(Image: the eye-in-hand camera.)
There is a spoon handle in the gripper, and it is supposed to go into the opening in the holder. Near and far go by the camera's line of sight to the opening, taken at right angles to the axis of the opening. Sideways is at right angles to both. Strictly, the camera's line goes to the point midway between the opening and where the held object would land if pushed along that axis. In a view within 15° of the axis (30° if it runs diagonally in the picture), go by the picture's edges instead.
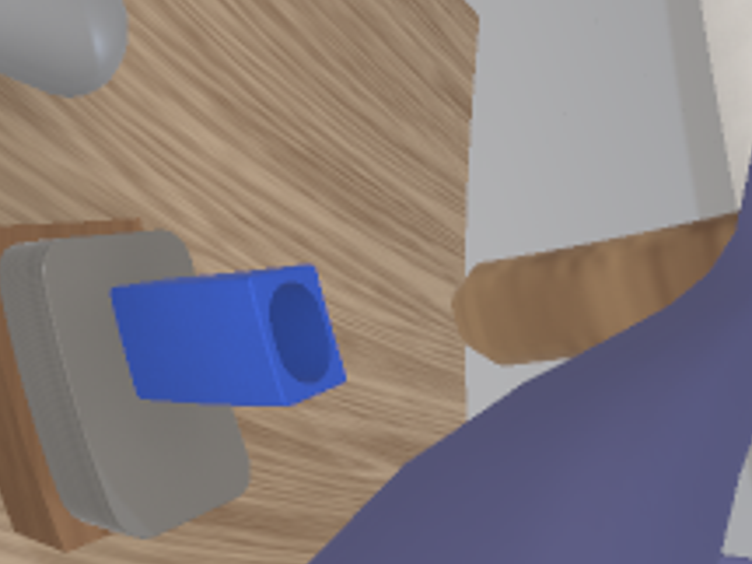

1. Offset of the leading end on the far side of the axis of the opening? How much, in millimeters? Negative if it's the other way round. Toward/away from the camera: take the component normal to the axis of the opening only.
-0.3
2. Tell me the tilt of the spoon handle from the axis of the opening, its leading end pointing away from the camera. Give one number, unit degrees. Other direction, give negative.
0
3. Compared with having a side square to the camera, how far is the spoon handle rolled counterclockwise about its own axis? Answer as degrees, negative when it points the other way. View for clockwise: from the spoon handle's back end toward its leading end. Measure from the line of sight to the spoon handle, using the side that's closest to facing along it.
9
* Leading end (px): x=467, y=317
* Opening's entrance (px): x=300, y=332
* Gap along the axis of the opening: 30.0 mm
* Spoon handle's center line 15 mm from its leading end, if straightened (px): x=572, y=302
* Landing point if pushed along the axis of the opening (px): x=299, y=333
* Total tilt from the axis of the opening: 0 degrees
